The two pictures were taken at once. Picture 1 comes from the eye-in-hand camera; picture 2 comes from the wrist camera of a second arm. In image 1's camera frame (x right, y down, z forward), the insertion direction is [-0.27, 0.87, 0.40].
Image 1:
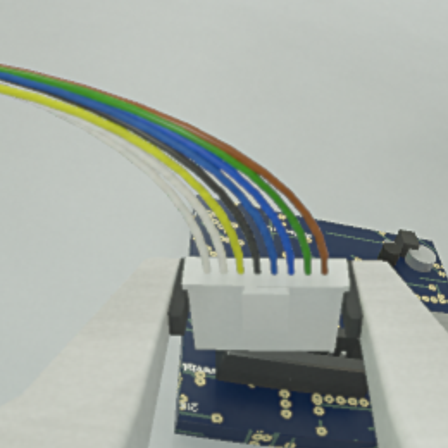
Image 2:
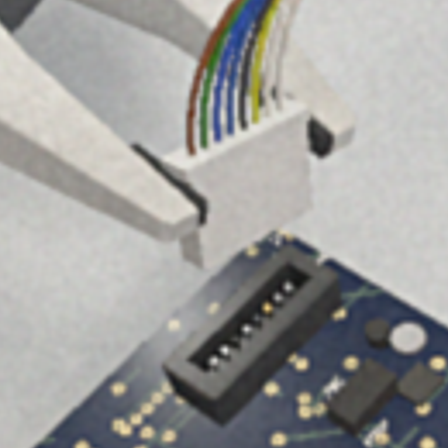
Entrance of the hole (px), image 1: (302, 341)
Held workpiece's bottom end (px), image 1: (265, 339)
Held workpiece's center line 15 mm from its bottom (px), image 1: (265, 282)
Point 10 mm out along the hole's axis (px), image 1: (319, 303)
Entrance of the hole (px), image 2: (250, 317)
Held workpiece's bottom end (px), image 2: (249, 234)
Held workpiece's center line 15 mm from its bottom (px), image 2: (238, 146)
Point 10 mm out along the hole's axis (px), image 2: (237, 276)
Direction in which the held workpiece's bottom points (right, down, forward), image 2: [0.02, 0.74, 0.67]
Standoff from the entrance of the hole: 6.0 mm
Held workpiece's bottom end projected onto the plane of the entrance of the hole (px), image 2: (256, 259)
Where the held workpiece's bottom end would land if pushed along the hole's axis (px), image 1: (255, 362)
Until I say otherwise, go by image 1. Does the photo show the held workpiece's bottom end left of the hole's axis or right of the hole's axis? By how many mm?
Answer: Left, 6.3 mm
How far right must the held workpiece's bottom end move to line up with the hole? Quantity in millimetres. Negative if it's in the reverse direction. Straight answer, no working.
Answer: 6.3
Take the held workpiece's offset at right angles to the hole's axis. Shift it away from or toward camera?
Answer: Away
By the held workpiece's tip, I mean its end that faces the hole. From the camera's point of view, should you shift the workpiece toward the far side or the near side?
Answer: The far side
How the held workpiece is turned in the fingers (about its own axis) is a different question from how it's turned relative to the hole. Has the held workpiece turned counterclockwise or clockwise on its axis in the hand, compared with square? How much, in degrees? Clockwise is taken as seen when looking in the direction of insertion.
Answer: 0 degrees
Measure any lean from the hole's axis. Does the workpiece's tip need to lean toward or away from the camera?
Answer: It needs to lean toward the camera.
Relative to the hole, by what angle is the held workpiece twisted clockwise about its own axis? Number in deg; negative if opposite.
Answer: 2
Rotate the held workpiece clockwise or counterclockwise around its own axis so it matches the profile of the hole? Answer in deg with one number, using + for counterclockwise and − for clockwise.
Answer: 2
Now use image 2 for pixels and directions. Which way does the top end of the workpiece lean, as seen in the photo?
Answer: Right
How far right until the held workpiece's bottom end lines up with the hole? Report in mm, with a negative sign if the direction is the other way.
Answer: -3.5
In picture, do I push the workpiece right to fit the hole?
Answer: No
